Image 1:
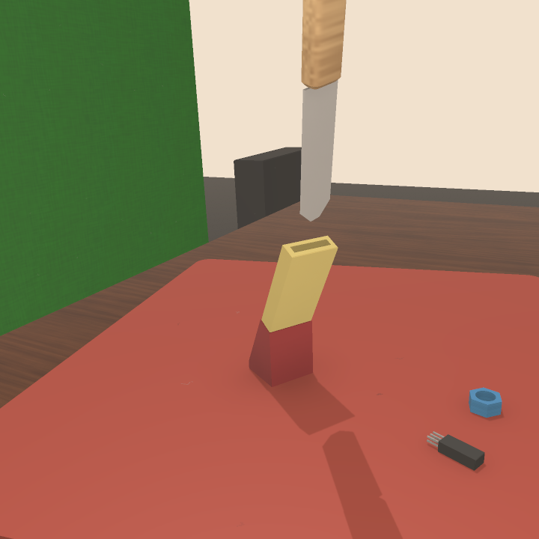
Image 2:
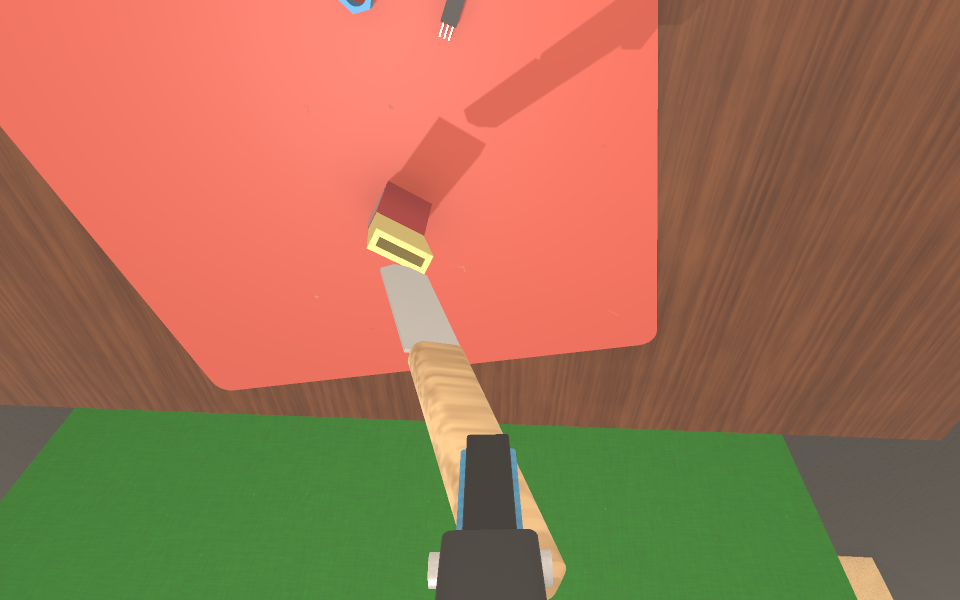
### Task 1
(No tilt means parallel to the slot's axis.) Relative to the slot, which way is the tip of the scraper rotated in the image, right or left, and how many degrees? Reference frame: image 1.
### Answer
Right, 12 degrees
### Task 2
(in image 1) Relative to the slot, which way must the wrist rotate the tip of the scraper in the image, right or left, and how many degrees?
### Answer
Left, 12 degrees
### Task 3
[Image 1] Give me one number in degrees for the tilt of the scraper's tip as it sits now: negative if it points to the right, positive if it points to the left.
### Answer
-12°
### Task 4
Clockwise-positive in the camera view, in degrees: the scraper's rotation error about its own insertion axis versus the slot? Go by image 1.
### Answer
-13°
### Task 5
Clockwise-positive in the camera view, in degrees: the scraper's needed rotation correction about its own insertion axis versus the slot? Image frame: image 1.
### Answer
13°
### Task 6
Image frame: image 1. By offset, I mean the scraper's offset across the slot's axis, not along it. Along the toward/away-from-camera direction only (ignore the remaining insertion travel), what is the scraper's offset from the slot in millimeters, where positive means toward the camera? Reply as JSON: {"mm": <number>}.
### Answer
{"mm": -1}
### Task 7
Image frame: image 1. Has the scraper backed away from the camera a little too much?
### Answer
Yes
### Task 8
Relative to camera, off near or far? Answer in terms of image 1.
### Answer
Far
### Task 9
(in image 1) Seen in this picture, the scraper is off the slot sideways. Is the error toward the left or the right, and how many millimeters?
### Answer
Toward the left, 3 mm
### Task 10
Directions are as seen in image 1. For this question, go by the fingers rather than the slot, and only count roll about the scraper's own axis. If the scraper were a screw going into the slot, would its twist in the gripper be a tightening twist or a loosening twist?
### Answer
It would be a tightening twist of 17 degrees.
